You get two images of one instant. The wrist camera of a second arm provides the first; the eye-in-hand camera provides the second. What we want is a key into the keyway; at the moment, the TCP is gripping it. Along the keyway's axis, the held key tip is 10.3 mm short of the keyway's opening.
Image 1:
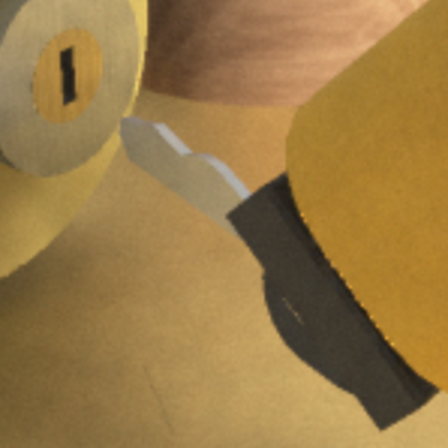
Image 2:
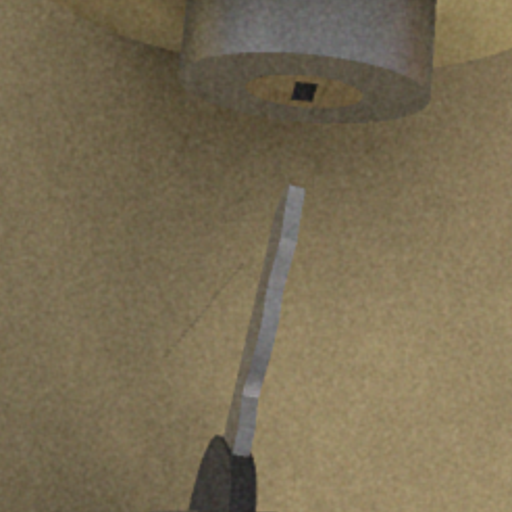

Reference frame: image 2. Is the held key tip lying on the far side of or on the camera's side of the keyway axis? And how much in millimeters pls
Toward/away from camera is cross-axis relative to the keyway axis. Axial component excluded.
4.3 mm to the far side
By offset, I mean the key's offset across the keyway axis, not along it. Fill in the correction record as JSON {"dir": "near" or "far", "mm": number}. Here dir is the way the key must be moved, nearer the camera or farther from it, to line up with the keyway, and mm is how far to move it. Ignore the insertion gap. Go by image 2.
{"dir": "near", "mm": 4.3}
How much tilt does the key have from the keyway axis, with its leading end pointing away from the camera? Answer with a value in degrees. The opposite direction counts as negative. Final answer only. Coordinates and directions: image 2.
-8
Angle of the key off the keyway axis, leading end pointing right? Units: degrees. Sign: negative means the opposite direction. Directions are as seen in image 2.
8
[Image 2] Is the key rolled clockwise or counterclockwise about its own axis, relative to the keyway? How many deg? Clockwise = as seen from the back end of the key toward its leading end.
9 degrees clockwise
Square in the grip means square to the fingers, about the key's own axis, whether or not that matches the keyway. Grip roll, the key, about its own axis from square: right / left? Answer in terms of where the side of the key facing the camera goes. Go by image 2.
right
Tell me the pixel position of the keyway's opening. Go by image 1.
(67, 75)
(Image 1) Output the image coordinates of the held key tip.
(125, 124)
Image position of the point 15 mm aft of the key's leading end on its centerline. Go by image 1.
(198, 175)
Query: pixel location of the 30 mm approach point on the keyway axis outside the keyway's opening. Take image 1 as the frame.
(235, 136)
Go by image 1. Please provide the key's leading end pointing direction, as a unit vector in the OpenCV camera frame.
[-0.69, -0.48, 0.54]
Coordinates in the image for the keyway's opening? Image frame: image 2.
(304, 91)
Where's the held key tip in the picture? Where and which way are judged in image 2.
(295, 186)
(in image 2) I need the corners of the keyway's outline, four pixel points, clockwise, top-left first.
(295, 81), (318, 83), (312, 102), (290, 99)
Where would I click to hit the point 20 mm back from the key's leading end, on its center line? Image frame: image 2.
(256, 356)
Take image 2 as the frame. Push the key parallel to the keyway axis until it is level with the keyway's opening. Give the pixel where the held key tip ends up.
(303, 101)
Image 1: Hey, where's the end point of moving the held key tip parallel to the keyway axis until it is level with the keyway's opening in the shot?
(70, 103)
